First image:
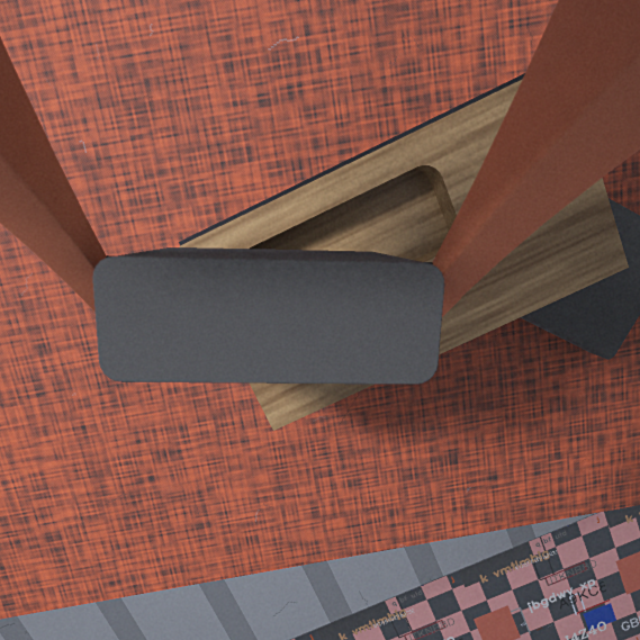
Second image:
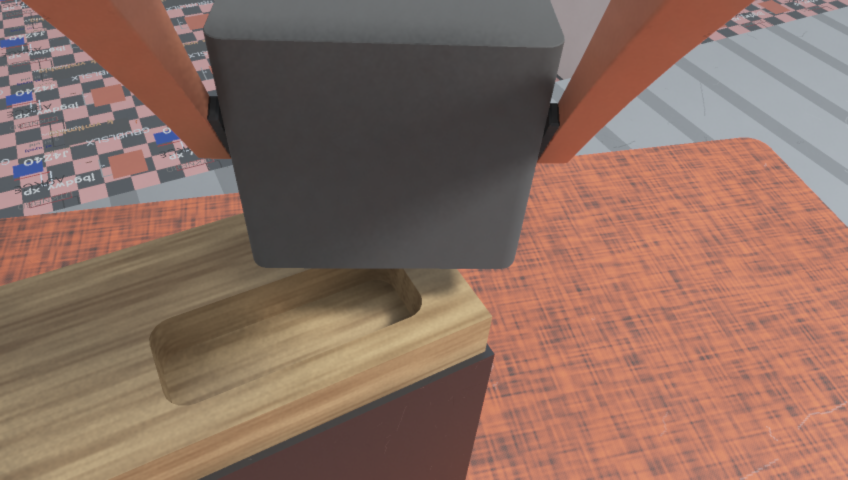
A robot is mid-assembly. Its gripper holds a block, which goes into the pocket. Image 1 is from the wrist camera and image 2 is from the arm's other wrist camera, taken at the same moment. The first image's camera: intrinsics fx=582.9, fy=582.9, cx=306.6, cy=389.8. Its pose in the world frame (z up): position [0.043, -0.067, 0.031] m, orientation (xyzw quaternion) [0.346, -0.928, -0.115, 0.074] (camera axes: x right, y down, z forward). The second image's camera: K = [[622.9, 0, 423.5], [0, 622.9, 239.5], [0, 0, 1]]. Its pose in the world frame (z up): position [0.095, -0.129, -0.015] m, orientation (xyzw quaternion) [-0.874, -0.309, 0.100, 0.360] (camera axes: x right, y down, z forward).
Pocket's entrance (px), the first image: (350, 248)
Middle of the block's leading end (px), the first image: (271, 291)
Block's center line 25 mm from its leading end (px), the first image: (271, 303)
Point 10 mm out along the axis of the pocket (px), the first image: (356, 250)
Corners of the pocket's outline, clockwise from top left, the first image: (233, 255), (435, 158), (466, 242), (271, 334)
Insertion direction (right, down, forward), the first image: [-0.06, -0.26, 0.96]
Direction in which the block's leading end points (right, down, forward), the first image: [-0.06, -0.26, 0.96]
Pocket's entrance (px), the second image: (291, 317)
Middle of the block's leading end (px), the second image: (385, 234)
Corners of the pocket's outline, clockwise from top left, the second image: (144, 326), (385, 242), (430, 309), (169, 414)
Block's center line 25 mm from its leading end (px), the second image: (386, 142)
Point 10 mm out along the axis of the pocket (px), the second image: (286, 289)
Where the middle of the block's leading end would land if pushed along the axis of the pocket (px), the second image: (385, 283)
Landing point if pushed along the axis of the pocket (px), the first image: (271, 284)
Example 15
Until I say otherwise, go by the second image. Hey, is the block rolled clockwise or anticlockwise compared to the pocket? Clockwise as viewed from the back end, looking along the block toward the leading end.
Clockwise
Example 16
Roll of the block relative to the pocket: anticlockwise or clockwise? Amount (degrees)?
Clockwise, 26°
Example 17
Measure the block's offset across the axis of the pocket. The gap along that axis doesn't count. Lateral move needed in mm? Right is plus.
-22.0 mm
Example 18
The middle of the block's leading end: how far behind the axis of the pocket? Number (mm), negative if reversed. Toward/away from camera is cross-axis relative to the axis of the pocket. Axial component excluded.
7.4
